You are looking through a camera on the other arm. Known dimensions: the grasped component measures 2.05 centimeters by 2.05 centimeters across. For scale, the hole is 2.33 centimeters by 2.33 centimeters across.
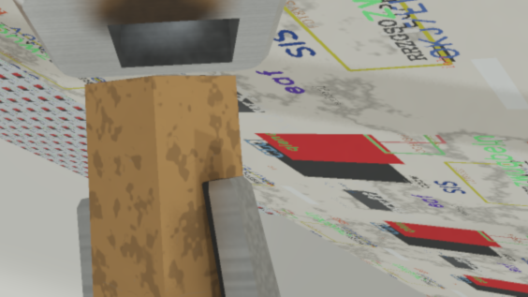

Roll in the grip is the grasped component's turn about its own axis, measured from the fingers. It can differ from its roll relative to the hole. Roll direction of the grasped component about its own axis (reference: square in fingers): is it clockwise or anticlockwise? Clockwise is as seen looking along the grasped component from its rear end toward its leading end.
anticlockwise
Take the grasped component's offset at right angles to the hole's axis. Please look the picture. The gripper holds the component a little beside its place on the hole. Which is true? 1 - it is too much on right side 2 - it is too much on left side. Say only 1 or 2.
2
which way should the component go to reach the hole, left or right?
right
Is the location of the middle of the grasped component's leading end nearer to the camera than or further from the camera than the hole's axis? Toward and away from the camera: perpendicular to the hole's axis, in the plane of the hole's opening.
further
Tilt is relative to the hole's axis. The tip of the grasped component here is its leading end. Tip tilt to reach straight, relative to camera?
15° away from the camera.
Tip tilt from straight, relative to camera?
15° toward the camera.
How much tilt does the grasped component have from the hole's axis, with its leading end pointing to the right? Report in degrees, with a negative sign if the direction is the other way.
-1
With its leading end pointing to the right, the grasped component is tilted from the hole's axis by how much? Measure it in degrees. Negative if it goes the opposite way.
-1
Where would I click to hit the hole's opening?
(174, 45)
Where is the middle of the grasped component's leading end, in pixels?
(159, 79)
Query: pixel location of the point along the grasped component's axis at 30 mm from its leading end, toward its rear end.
(168, 243)
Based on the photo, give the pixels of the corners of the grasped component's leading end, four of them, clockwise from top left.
(84, 84), (152, 75), (235, 75), (164, 83)
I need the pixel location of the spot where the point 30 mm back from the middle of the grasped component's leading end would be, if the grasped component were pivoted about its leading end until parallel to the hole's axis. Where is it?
(165, 246)
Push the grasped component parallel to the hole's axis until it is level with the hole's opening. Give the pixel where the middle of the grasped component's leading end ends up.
(157, 48)
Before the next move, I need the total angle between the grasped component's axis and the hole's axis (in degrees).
15 deg
